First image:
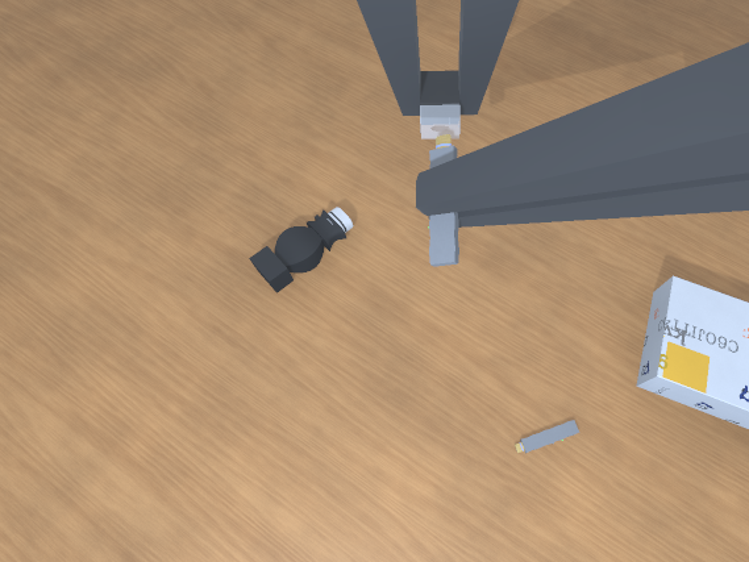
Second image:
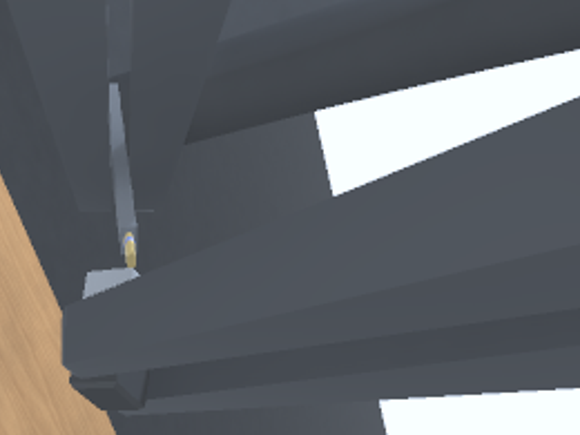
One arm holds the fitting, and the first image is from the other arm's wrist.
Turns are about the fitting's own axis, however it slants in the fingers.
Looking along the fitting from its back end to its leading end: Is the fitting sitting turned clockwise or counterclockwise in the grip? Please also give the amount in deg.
0 deg

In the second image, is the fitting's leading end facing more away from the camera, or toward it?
Toward

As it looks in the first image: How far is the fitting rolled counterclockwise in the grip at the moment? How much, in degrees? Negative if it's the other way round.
0

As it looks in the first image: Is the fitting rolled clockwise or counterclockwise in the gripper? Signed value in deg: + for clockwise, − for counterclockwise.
0
